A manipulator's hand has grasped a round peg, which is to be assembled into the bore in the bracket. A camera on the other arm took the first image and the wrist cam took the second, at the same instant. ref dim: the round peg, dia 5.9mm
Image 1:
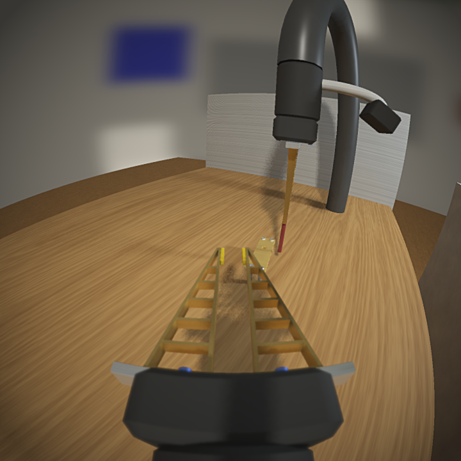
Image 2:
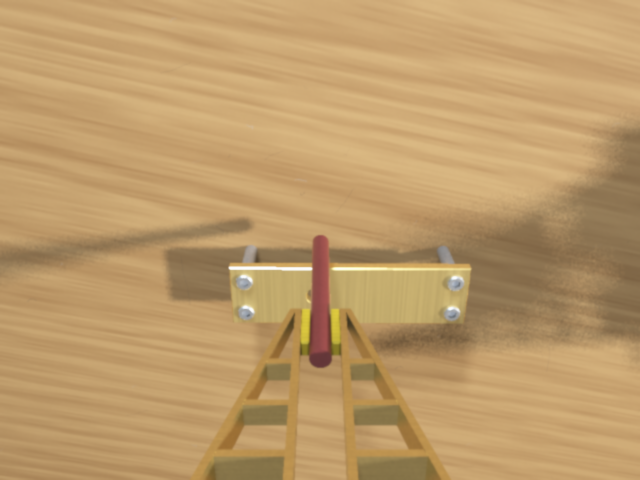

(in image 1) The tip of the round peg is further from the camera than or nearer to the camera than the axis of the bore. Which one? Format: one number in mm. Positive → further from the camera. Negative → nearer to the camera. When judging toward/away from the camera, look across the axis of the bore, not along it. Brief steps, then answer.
Image 1: tip at [279, 251], bore at [264, 247]
Image 2: tip at [320, 242], bore at [314, 296]
Let g be the gap along the axis, d the offset away from image 1's camera, and s the offset to the right in image 1
s ≈ 22.7 mm
In image 1 it looks -2.3 mm out along the axis: 0.86 g + 0.51 d - 0.02 s = -2.3
In image 2 it looks 1.7 mm across the axis (right is positive): -1.0 d - 0.09 s = 1.7
Solving: g = 0.1 mm, d = -3.7 mm
Answer: -3.7
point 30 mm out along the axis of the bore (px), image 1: [266, 229]
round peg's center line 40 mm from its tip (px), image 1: [283, 226]
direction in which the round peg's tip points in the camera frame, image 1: [-0.05, 0.90, 0.43]
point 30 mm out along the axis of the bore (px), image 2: [314, 343]
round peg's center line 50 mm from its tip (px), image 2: [320, 319]
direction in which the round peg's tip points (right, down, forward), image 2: [0.00, -0.45, 0.89]
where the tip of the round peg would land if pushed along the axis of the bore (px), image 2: [320, 242]
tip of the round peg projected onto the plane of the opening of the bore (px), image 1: [279, 251]
